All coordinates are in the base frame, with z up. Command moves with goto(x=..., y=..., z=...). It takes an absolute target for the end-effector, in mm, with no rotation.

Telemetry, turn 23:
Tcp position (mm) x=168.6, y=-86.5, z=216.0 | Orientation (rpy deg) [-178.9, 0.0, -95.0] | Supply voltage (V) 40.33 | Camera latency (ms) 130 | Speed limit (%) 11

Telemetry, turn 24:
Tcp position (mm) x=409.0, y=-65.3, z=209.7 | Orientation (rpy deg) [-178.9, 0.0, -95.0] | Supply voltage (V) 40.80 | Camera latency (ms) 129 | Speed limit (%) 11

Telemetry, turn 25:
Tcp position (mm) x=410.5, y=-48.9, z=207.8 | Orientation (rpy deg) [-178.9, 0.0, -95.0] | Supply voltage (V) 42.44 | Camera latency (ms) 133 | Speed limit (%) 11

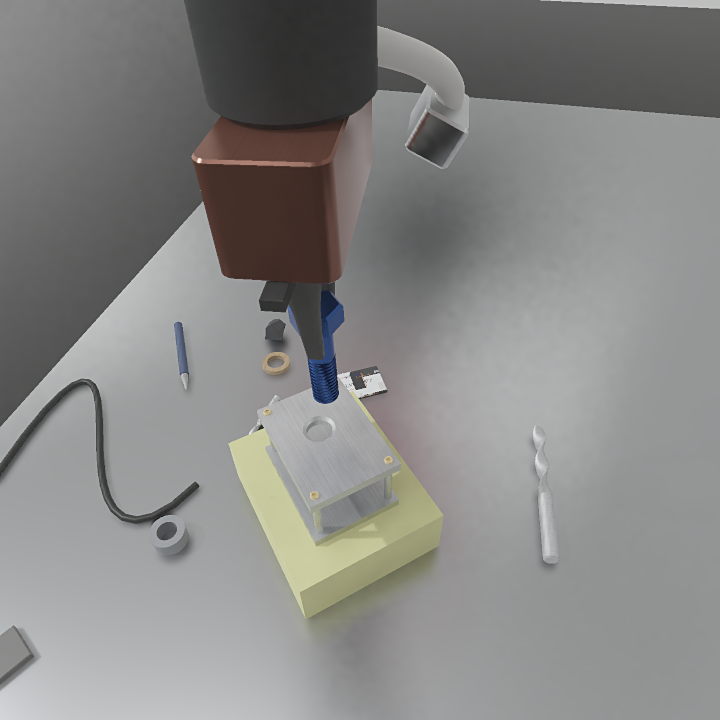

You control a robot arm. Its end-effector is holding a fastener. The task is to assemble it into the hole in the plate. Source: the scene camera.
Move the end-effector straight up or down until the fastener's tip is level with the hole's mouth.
goto(x=410.5, y=-48.9, z=173.5)
